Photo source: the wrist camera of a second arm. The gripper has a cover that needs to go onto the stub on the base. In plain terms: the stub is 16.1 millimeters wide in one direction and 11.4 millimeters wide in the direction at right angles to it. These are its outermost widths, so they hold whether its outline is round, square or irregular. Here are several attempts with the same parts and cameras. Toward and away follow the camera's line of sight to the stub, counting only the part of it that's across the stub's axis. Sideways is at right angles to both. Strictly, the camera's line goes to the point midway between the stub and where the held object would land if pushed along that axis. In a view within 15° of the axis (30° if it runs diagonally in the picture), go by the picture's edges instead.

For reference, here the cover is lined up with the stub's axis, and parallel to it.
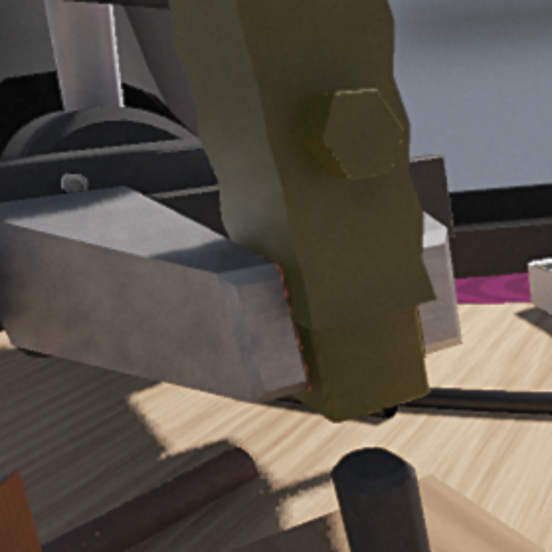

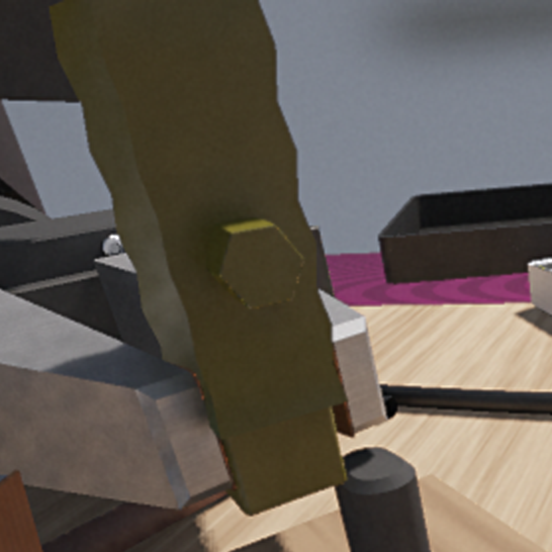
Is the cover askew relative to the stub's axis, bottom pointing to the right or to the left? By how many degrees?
left, 1 degree

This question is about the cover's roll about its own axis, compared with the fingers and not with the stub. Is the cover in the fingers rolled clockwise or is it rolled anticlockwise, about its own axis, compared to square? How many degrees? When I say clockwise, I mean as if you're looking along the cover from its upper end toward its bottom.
clockwise, 11 degrees
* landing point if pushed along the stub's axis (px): (276, 477)
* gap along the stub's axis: 0.6 mm

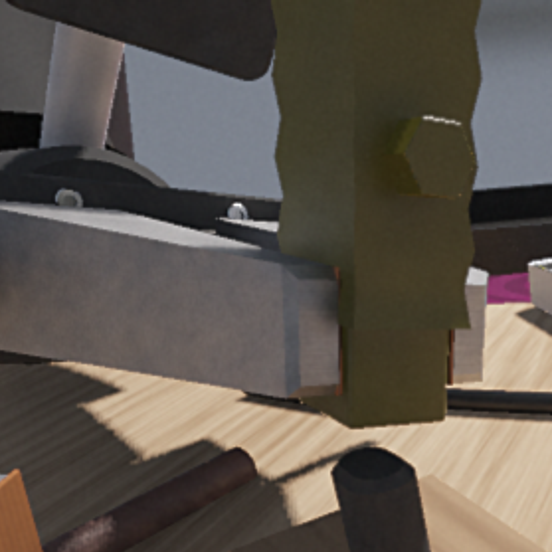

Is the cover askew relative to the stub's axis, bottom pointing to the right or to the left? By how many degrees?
left, 12 degrees

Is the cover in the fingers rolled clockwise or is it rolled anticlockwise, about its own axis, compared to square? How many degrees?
clockwise, 7 degrees
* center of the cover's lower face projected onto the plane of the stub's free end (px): (381, 459)
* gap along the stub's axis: 8.3 mm

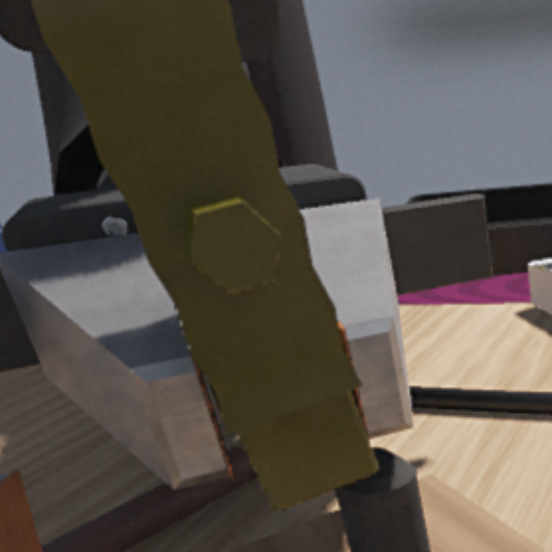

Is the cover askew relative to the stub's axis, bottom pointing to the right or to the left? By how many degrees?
right, 7 degrees

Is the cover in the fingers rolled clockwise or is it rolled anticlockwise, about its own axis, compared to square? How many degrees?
anticlockwise, 1 degree
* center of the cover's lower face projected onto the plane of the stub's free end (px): (317, 482)
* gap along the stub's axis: 2.6 mm

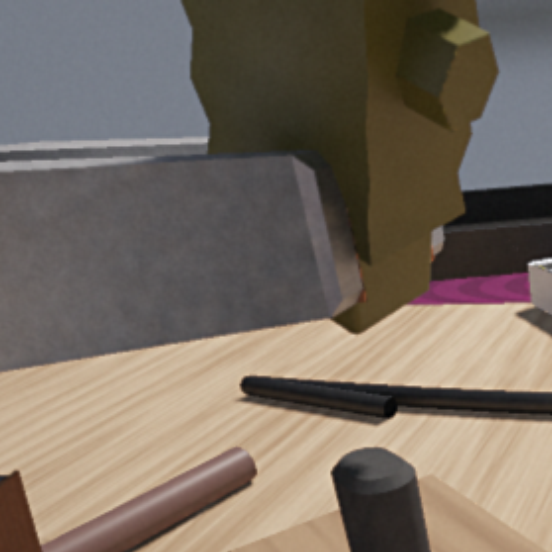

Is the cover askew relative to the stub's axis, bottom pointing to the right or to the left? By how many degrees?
left, 7 degrees

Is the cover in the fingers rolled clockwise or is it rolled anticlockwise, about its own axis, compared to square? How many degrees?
clockwise, 19 degrees
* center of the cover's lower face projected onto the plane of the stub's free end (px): (379, 453)
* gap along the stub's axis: 27.9 mm
